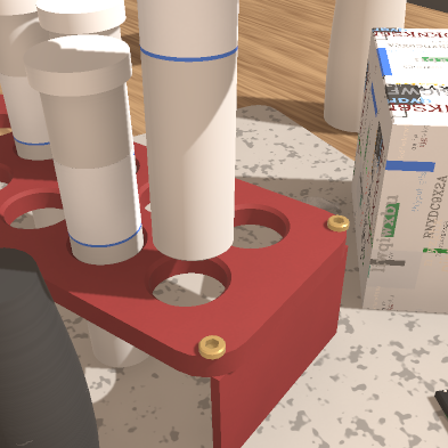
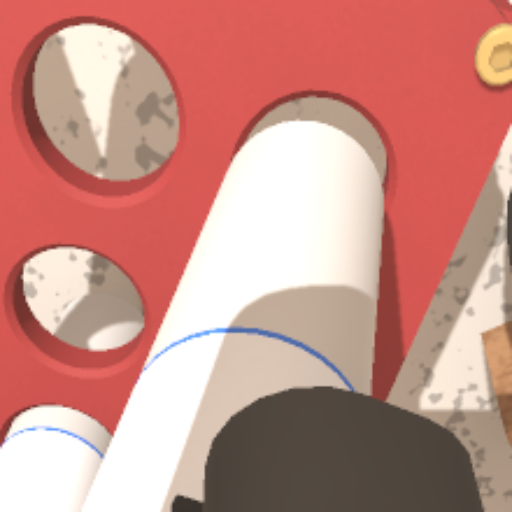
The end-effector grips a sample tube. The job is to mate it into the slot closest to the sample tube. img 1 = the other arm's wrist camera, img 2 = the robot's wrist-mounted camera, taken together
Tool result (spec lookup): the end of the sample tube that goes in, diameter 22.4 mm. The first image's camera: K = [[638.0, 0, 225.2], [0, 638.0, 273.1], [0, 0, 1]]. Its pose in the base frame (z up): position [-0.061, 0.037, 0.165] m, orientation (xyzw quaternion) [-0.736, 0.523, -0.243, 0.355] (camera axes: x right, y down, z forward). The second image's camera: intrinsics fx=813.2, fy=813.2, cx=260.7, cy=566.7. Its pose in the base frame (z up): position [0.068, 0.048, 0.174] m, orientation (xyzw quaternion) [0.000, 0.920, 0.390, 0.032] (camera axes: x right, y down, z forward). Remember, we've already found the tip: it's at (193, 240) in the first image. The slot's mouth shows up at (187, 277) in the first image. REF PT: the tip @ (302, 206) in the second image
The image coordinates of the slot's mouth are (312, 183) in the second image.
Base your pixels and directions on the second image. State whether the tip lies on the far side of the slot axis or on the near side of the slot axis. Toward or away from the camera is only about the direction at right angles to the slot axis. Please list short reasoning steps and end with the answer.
The second image: tip at (302, 206), slot at (312, 183)
The first image: tip at (193, 240), slot at (187, 277)
Let g be the gap along the axis, d the offset away from the second image's camera, and s the offset to the right in the second image
s ≈ -1.2 mm
In the second image it looks 2.8 mm out along the axis: 0.35 g + 0.94 d + 0.01 s = 2.8
In the first image it looks 10.0 mm out along the axis: 0.77 g + 0.28 d - 0.57 s = 10.0
Solving: g = 12.7 mm, d = -1.8 mm
Answer: near side
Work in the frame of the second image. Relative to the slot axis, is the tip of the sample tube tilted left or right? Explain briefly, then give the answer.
Tip at (302, 206)
30 mm back along its center line: (276, 314)
If it were straight, that would be at (296, 315)
The difference has a component of 19.7 px left
At about 8.86 px/mm, that's 19.7 / 8.86 = 2.2 mm
Its back end leans asin(2.2 / 30) = 4° that way, so its tip points right
Answer: right
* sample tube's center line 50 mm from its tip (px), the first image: (189, 58)
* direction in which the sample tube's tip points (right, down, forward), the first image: [-0.01, 0.82, 0.57]
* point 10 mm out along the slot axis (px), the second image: (311, 211)
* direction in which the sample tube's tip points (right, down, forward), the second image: [0.13, -0.71, 0.69]
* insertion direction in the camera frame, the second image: [0.06, -0.72, 0.69]
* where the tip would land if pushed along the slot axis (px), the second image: (304, 171)
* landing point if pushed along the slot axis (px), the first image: (195, 276)
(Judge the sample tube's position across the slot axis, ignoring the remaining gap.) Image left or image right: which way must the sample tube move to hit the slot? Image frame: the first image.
Image left
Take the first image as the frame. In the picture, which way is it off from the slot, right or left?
right
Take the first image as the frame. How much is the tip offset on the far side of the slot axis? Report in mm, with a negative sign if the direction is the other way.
0.3
